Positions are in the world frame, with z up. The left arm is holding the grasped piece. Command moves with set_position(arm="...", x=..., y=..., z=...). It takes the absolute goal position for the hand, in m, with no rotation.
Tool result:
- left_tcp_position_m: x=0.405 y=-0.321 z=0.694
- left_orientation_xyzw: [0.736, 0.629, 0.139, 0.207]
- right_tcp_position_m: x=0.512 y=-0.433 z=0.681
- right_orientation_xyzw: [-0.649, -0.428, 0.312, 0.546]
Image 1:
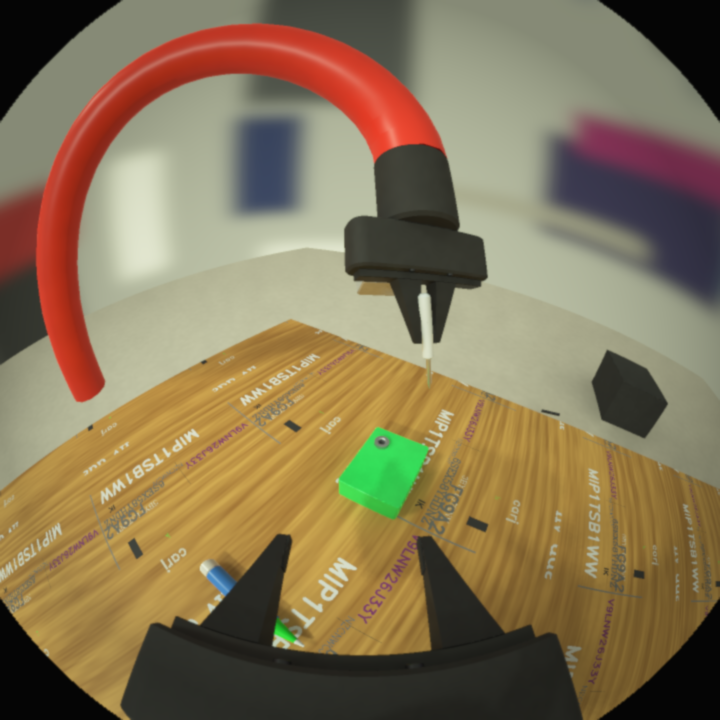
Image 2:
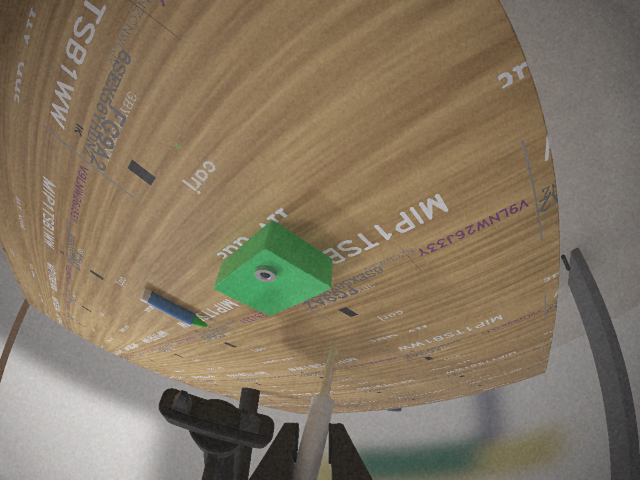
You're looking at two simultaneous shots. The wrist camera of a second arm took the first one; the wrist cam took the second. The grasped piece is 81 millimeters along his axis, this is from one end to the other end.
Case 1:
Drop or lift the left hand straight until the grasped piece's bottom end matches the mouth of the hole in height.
set_position(arm="left", x=0.405, y=-0.321, z=0.651)
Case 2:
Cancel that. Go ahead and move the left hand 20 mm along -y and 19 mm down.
set_position(arm="left", x=0.405, y=-0.341, z=0.675)
